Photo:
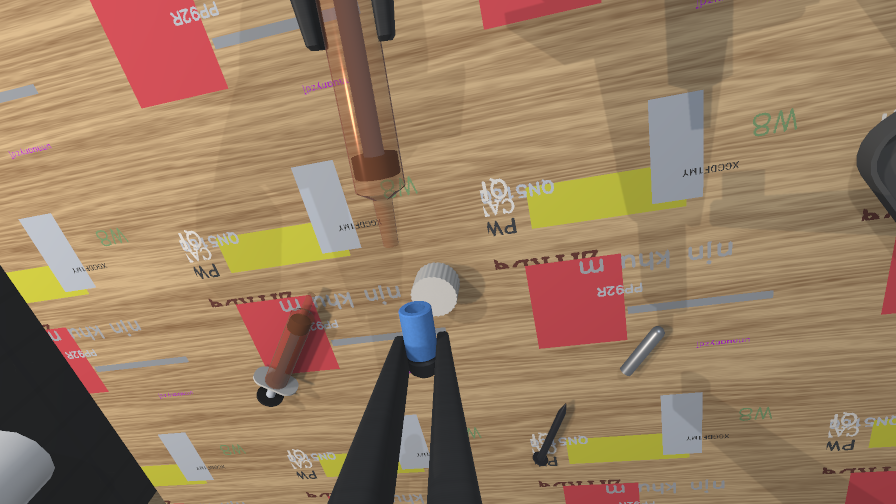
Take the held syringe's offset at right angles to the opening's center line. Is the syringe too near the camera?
No
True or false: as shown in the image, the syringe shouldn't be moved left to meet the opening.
True
